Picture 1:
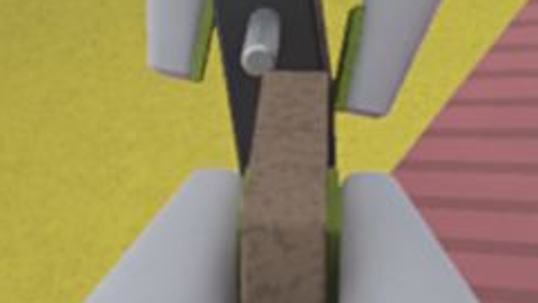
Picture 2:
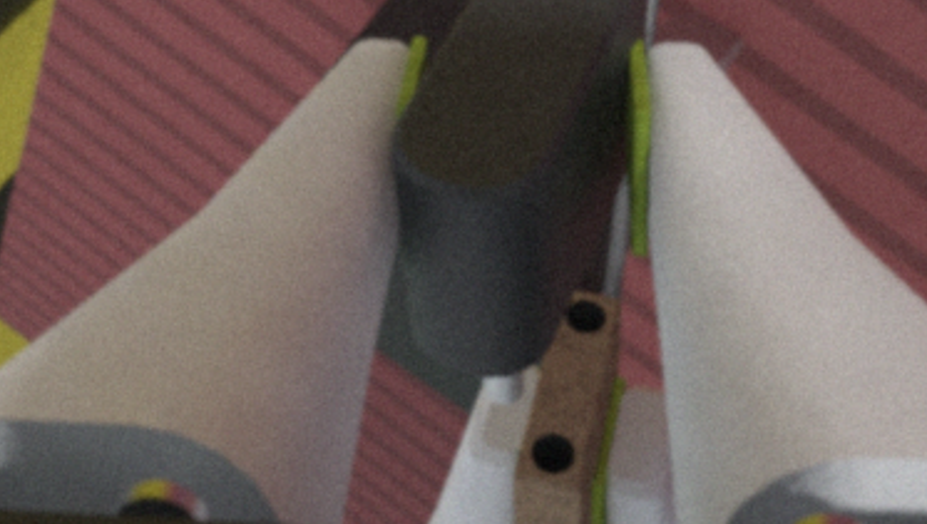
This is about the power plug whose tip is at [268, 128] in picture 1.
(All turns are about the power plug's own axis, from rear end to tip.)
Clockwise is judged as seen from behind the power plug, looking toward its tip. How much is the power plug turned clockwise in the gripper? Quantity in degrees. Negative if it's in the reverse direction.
19
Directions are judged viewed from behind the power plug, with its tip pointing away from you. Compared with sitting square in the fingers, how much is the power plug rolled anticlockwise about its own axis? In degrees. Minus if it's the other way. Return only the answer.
-19
